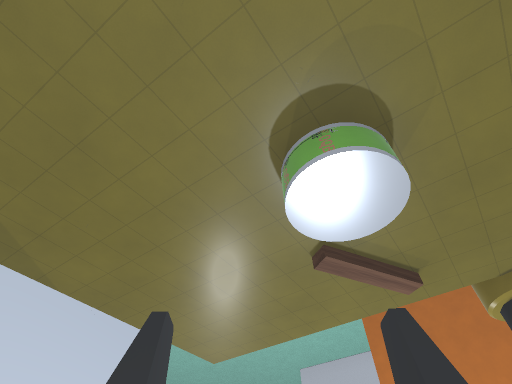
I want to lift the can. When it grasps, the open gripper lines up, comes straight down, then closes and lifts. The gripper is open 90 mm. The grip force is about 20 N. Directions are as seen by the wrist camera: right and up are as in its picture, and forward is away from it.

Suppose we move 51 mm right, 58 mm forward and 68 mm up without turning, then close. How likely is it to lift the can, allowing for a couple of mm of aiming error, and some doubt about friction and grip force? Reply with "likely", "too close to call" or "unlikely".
unlikely

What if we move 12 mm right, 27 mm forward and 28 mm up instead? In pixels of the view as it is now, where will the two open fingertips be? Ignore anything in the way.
(209, 240) and (386, 238)

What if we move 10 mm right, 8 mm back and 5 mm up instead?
(189, 315) and (417, 312)
